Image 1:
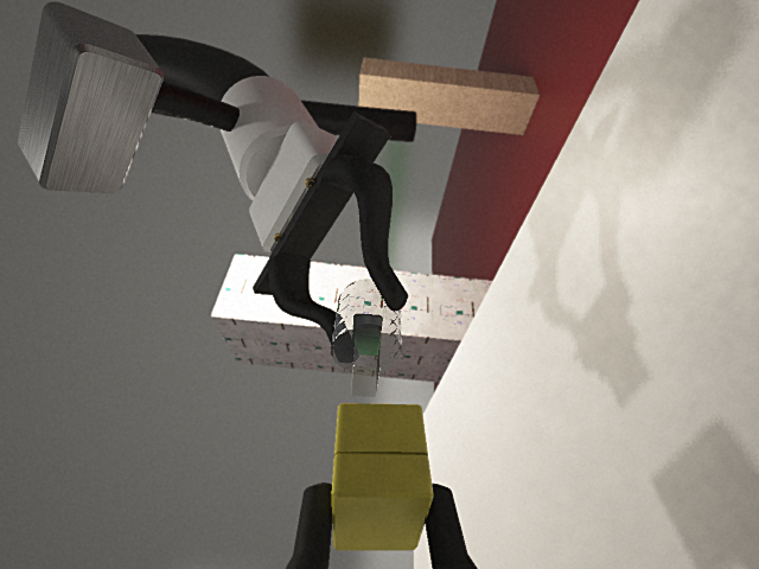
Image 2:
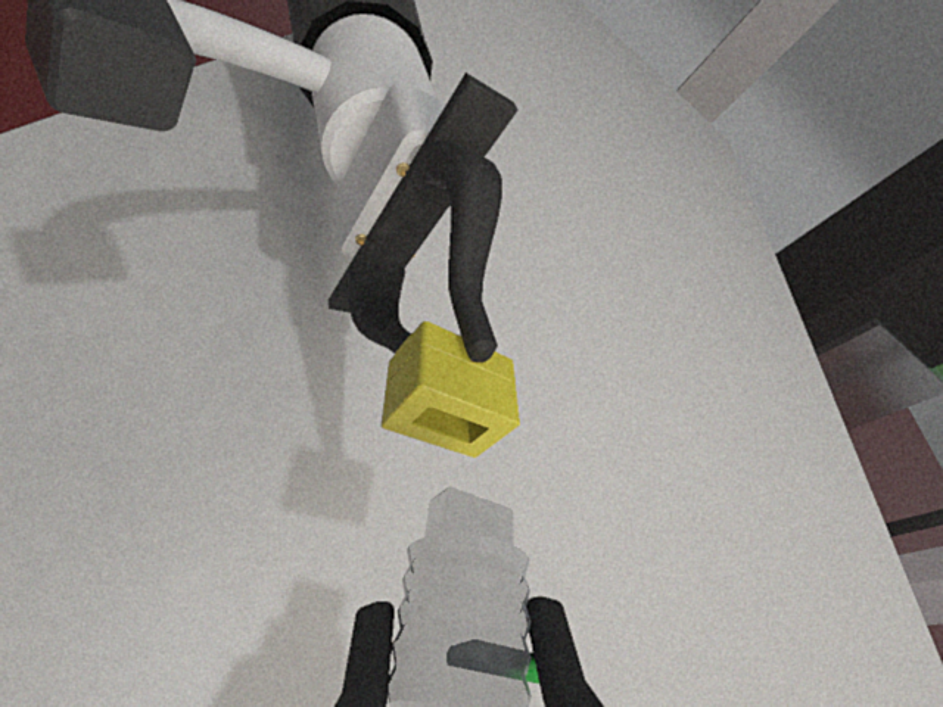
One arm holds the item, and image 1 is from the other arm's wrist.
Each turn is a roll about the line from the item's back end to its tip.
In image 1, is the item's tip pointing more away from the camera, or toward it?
toward
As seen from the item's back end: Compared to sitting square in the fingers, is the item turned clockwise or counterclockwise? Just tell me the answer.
clockwise
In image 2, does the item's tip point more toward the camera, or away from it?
away
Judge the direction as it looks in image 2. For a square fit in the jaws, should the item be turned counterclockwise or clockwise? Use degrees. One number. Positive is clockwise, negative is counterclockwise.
-29
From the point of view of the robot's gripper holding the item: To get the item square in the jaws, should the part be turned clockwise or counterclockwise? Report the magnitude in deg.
29° counterclockwise
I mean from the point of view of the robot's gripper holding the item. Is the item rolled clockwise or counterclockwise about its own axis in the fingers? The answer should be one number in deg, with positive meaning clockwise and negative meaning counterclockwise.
29
